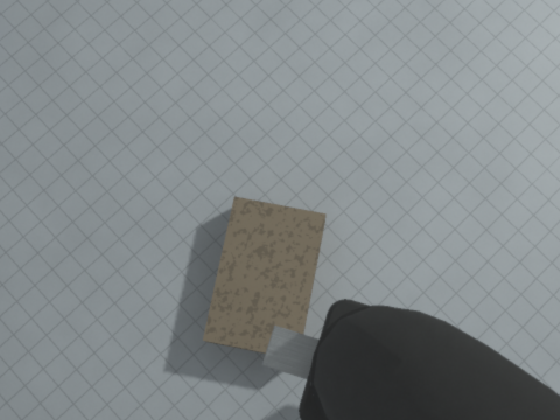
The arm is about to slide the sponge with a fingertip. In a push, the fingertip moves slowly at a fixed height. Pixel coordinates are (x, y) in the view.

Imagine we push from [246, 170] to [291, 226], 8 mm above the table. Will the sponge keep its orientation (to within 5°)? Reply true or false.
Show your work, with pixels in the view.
In the view, it goes mostly down.
The center of mass is at [266, 278].
The push's line passes right of the center of mass.
Pushing down, right of the center of mass, turns it clockwise.
Answer: false
